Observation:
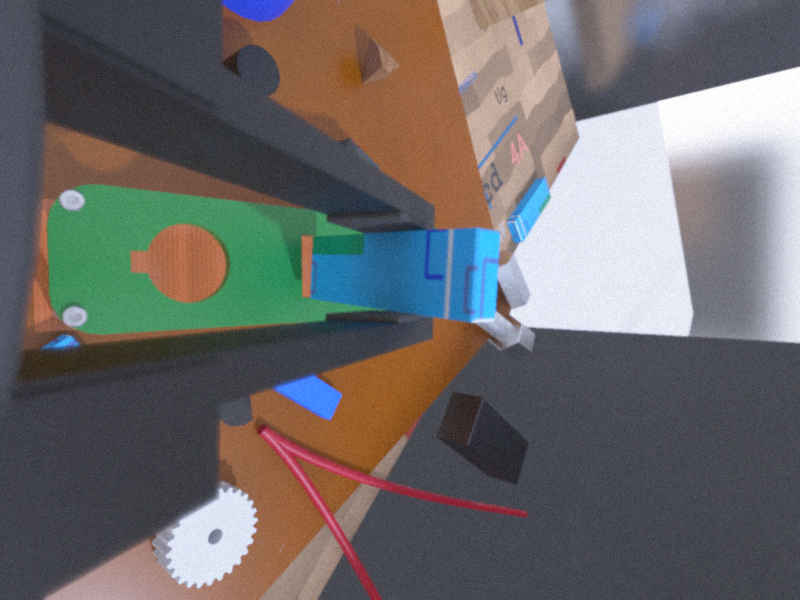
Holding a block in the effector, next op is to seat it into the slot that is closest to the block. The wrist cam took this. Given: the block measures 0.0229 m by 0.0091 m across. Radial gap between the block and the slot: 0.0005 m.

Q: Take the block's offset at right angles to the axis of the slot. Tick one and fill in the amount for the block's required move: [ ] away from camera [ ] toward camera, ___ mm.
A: Away from camera, 1.0 mm
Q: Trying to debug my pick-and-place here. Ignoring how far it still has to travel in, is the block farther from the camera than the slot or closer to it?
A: Closer
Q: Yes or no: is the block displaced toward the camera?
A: Yes
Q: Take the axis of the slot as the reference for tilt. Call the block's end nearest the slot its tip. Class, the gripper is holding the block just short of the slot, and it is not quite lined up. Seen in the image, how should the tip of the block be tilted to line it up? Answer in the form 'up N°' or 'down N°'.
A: down 3°
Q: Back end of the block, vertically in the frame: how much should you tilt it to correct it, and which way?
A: 3°, up
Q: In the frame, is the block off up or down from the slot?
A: down
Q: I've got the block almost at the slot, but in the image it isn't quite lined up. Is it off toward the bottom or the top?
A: bottom
